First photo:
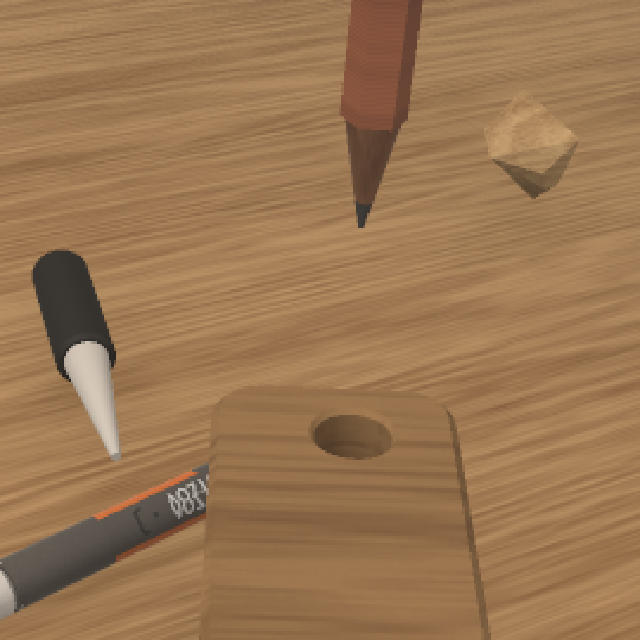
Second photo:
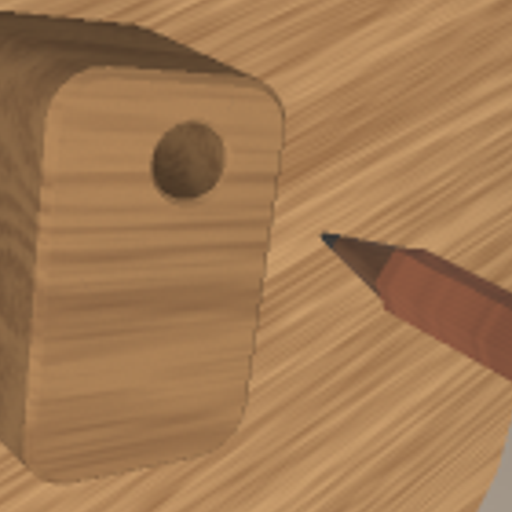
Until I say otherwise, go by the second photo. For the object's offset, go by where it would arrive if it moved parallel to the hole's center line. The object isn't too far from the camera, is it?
No, it isn't.
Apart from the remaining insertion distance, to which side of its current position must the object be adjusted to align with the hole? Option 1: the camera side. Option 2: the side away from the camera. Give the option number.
2
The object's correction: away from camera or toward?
Away from the camera.
